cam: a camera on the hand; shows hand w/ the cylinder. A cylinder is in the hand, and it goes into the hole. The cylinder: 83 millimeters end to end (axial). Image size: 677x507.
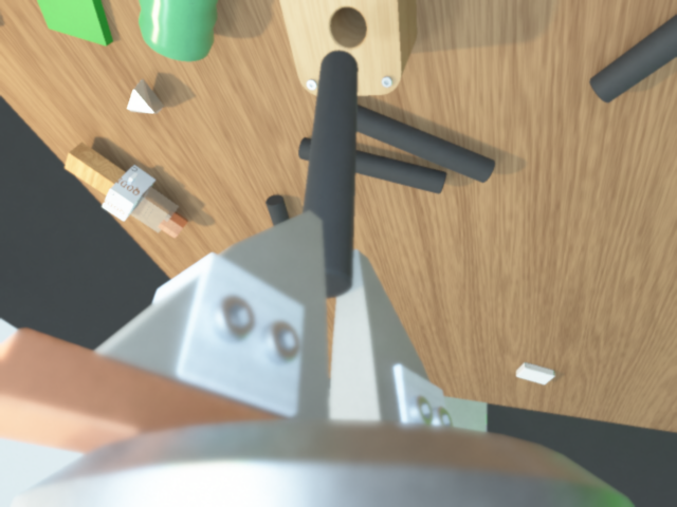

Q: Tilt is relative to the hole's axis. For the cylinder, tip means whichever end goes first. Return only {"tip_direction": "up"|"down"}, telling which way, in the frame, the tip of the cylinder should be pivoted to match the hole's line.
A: {"tip_direction": "down"}
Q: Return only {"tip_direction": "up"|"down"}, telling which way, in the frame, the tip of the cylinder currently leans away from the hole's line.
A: {"tip_direction": "up"}
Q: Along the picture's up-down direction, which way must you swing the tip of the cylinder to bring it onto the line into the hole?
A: Downward
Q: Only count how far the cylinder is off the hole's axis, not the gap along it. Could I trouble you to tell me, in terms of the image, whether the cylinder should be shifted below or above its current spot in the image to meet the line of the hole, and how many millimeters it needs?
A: Above, 4 mm
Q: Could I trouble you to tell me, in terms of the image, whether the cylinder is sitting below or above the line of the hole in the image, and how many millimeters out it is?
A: Below, 4 mm
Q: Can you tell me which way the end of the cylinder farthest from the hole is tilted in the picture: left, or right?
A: Right
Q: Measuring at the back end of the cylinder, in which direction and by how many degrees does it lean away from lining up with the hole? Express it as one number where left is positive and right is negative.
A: -14°
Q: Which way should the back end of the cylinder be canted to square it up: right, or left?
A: It should be canted left.
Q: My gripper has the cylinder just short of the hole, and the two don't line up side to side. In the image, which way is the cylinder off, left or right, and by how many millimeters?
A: Right, 3 mm
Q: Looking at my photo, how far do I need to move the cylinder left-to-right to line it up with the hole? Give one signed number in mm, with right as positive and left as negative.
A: -3 mm
